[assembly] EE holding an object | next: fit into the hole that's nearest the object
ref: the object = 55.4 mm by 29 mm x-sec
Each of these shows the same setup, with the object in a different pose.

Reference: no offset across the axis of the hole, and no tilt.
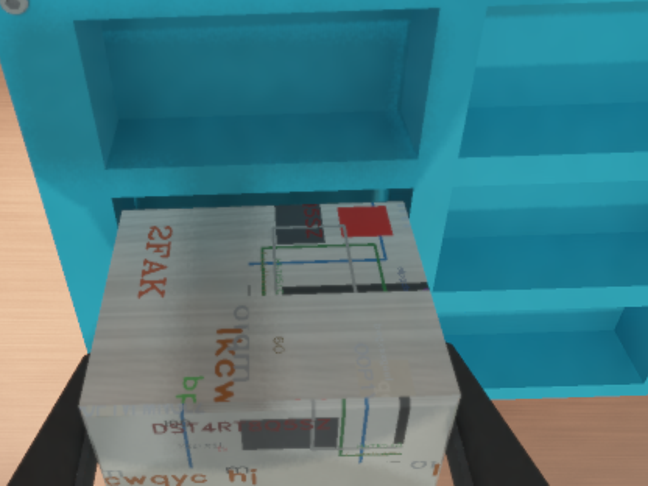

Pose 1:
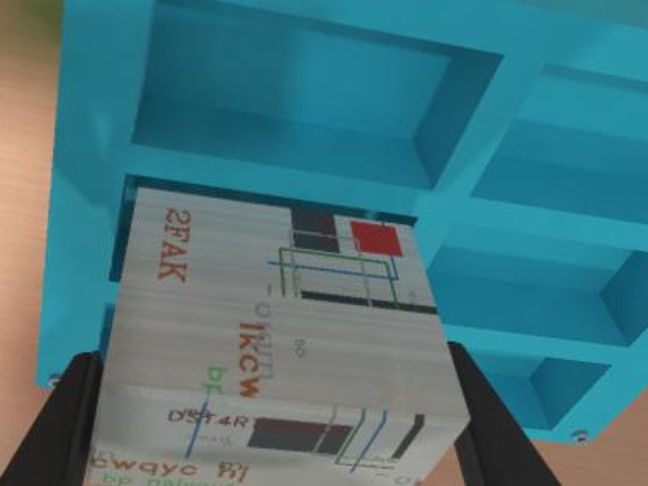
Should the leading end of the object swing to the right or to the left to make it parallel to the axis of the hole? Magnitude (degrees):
0.4° right
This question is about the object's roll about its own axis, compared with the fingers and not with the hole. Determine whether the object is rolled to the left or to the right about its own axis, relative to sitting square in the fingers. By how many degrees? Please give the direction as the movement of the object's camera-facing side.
14.6° right
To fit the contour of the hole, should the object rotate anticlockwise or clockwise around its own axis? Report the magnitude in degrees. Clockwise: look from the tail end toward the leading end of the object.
0.0°
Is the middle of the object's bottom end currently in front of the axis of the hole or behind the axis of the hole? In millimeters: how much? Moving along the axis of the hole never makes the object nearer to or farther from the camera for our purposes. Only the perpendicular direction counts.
0.3 mm in front
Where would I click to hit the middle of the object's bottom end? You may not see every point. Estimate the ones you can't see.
(262, 250)
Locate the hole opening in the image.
(258, 250)

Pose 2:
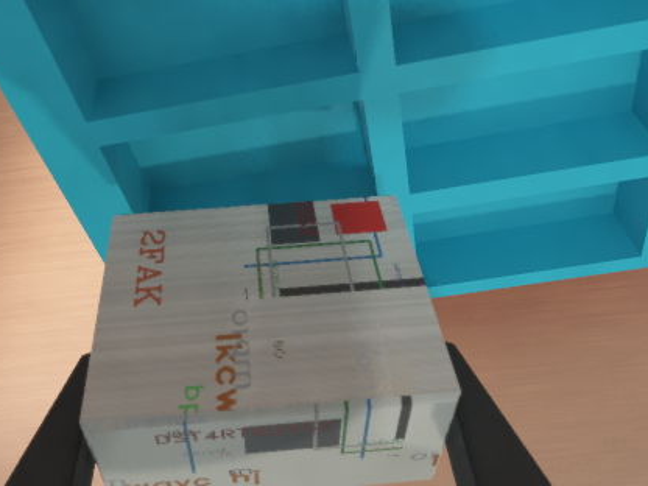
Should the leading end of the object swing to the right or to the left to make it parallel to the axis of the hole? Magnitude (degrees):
2.2° right
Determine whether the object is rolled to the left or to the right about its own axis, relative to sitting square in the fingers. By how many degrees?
0.0°
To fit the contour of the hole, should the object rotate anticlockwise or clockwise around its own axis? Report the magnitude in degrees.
10.5° anticlockwise
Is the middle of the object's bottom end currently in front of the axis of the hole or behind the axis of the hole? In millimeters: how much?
1.4 mm behind
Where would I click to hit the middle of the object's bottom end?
(257, 248)
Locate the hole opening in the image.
(244, 174)

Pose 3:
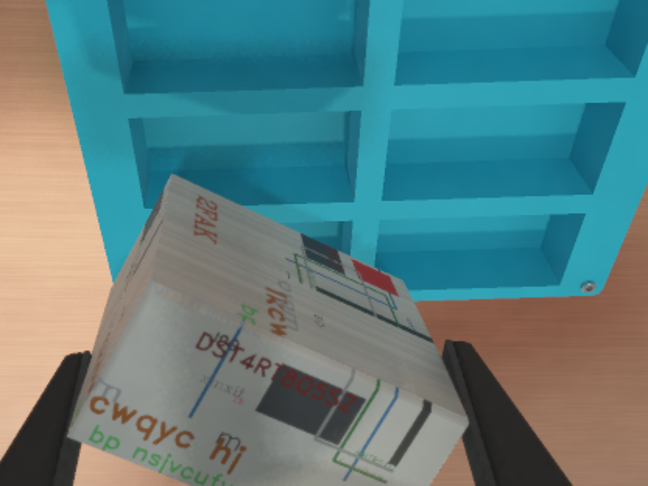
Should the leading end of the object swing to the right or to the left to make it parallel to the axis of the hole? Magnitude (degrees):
2.4° right
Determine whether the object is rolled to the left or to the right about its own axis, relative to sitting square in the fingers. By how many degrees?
29.6° right
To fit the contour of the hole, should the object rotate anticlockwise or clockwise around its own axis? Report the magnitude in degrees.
30.2° anticlockwise
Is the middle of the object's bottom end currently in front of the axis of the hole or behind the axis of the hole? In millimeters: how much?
1.3 mm in front
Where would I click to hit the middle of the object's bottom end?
(258, 282)
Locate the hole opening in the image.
(247, 162)

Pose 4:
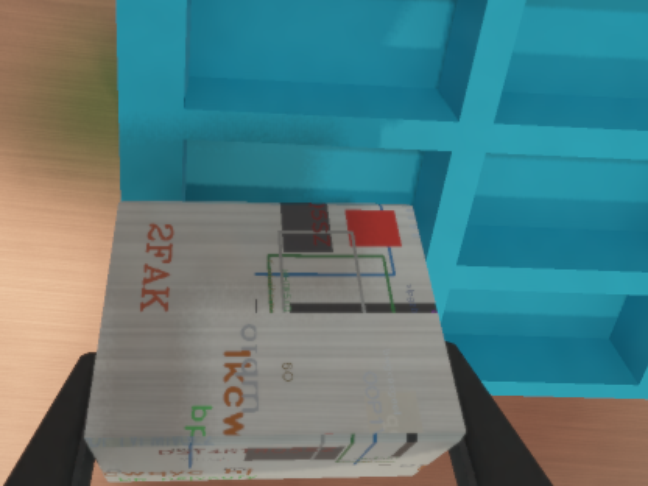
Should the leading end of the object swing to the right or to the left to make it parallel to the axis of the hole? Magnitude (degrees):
1.7° left
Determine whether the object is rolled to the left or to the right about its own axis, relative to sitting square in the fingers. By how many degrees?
5.9° right
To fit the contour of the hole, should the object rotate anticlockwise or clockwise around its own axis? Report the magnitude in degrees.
0.2° clockwise
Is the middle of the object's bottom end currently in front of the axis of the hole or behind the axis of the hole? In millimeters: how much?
6.0 mm in front
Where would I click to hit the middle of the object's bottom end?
(261, 235)
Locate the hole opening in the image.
(311, 205)

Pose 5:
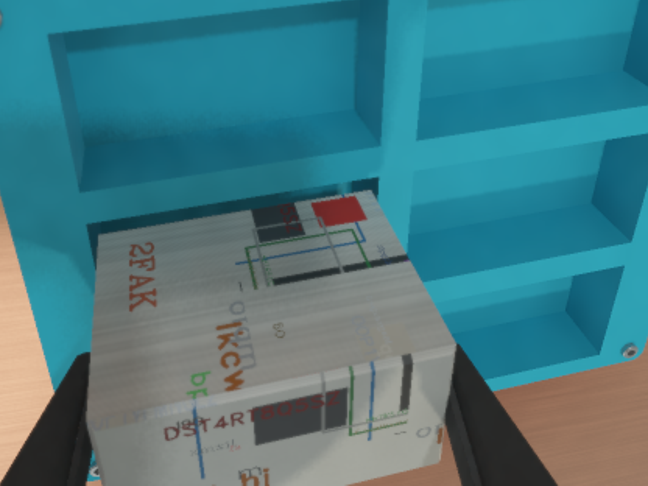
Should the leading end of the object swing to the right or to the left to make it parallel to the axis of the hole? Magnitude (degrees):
0.0°
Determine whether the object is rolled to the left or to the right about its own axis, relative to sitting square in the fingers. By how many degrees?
0.6° left
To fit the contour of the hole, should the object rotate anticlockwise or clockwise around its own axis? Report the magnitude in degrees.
0.0°
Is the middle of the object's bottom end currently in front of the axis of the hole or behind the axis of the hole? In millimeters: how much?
0.0 mm
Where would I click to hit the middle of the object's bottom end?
(242, 261)
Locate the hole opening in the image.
(242, 261)

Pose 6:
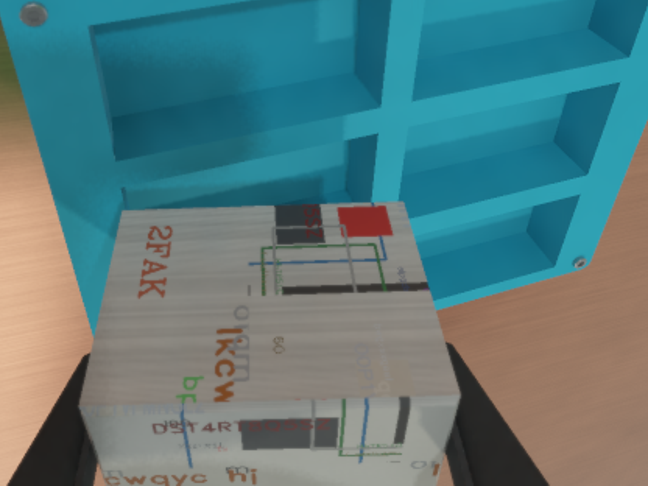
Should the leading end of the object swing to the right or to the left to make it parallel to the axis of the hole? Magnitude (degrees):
13.7° left
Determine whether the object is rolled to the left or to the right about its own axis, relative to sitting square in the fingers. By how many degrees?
0.0°
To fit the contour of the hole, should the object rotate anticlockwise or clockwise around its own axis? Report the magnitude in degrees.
0.0°
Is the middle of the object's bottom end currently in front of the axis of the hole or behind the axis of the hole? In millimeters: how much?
6.3 mm in front
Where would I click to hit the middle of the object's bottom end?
(264, 250)
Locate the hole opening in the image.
(257, 210)

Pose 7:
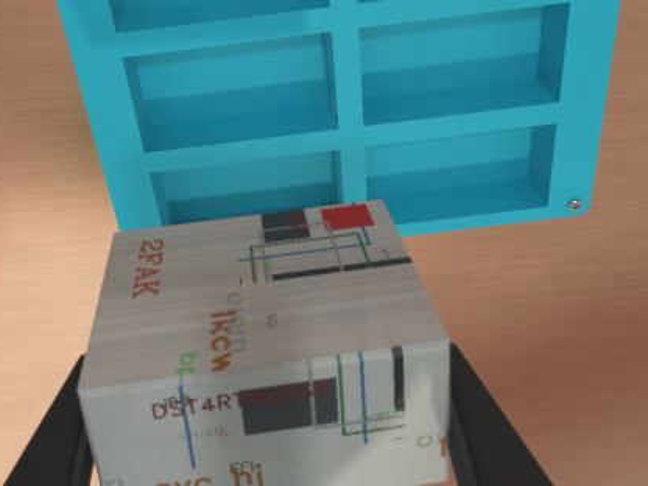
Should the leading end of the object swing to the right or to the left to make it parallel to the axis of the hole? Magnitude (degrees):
2.0° right
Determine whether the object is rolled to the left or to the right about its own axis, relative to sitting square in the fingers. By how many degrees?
3.4° left
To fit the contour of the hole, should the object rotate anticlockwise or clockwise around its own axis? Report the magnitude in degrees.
1.7° anticlockwise
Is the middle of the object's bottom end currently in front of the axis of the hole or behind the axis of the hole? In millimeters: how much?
9.2 mm behind
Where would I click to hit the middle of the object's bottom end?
(255, 270)
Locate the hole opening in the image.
(234, 94)
